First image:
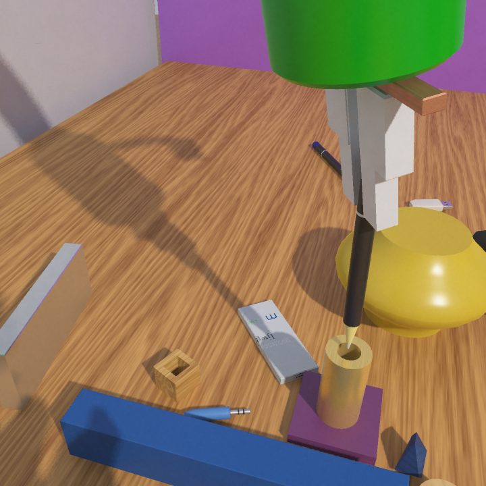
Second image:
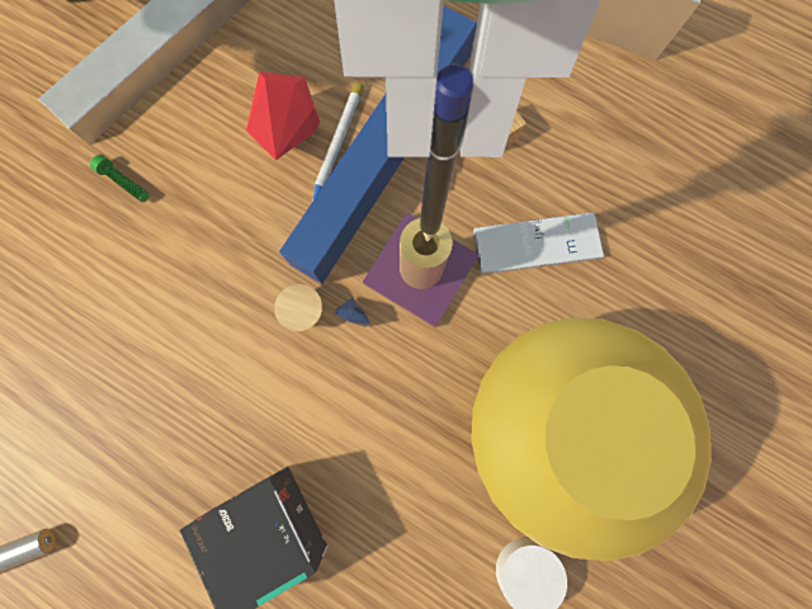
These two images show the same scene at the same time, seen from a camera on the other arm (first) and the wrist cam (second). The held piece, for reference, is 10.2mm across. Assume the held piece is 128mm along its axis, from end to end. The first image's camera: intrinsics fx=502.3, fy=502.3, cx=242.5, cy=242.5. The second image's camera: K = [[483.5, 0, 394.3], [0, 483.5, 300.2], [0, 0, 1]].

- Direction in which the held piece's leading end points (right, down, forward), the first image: [0.02, 0.82, 0.57]
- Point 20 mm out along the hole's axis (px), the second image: [428, 230]
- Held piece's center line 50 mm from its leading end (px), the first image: [357, 282]
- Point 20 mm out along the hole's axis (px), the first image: [353, 326]
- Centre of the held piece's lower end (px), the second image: [427, 240]
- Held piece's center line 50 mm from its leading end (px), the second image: [434, 200]
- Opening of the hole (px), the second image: [426, 242]
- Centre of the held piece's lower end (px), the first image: [348, 348]
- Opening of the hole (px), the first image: [348, 351]
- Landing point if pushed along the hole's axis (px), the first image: [347, 350]
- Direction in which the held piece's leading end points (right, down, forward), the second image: [0.01, 0.22, 0.98]
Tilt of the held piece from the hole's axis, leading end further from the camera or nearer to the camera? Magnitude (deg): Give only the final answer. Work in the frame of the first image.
Further, 1.2°
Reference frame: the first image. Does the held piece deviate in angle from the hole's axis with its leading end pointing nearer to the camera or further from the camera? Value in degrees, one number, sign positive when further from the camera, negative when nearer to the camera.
1.2
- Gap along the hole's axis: 2 mm
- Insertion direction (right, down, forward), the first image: [-0.02, 0.83, 0.56]
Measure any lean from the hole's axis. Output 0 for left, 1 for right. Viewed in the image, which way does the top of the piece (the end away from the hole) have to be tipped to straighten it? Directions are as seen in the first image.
1
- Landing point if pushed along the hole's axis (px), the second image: [427, 241]
